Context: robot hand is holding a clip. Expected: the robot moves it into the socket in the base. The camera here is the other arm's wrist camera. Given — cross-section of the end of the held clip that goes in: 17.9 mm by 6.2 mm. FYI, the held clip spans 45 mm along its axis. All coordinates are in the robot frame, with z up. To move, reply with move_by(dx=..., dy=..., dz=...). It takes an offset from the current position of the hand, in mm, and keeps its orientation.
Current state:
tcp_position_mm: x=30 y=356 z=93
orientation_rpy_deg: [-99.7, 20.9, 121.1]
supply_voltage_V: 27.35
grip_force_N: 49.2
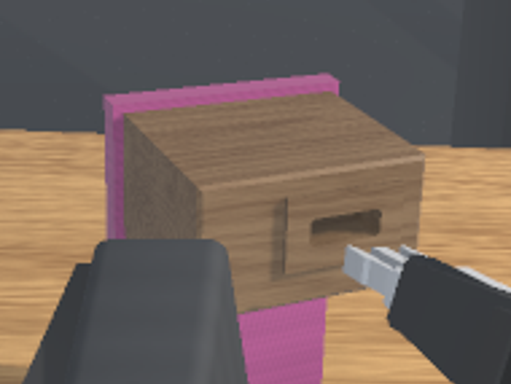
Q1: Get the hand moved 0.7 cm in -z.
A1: move_by(dx=0, dy=0, dz=-7)
